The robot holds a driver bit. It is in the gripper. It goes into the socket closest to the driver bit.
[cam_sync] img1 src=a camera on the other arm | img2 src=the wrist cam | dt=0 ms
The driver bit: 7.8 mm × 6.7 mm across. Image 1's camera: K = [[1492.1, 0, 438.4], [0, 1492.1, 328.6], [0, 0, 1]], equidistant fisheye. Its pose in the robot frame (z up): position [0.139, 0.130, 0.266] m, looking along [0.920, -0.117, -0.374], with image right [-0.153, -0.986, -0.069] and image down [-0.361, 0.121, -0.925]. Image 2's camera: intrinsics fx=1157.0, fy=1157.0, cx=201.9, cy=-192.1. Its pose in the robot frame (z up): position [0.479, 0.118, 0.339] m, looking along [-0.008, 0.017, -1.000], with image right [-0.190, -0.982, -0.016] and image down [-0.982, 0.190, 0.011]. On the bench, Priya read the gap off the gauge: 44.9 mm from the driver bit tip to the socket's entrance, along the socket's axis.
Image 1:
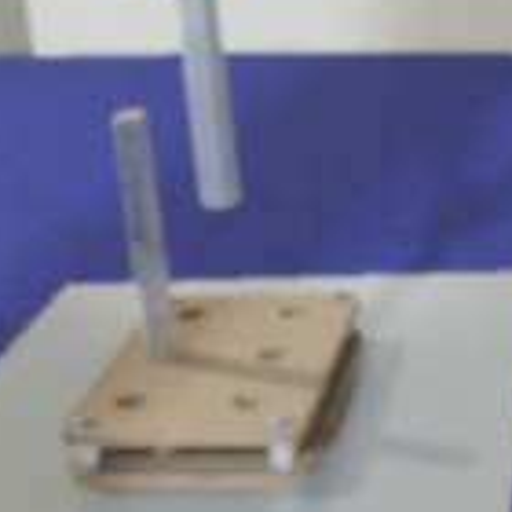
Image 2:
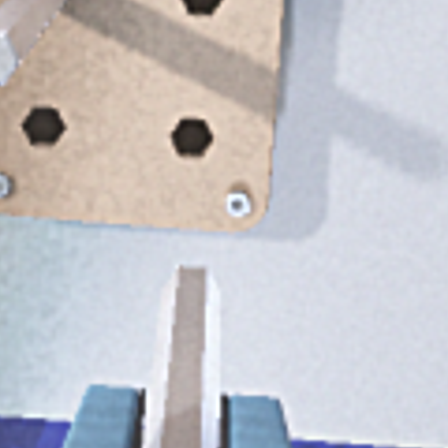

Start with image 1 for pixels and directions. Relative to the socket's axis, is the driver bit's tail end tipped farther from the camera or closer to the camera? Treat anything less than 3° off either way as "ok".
ok
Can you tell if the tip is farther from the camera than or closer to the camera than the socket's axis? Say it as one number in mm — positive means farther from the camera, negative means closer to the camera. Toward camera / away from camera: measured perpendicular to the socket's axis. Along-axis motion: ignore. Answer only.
-7
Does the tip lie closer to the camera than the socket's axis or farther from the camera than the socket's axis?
Closer
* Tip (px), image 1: (221, 202)
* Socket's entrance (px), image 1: (248, 400)
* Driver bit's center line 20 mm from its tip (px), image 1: (208, 101)
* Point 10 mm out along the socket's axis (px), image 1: (242, 355)
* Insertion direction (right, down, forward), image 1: [0.07, 0.92, 0.37]
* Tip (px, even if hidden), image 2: (191, 290)
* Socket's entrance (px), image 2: (192, 138)
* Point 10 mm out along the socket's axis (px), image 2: (190, 156)
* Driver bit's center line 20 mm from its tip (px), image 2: (186, 363)
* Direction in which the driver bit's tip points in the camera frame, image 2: [0.02, -0.01, 1.00]
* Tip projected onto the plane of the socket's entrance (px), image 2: (198, 179)
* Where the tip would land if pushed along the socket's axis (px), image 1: (247, 414)
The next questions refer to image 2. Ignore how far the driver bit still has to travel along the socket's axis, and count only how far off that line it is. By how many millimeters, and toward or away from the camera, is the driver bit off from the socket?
7 mm away from the camera.
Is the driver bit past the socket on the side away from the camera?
Yes
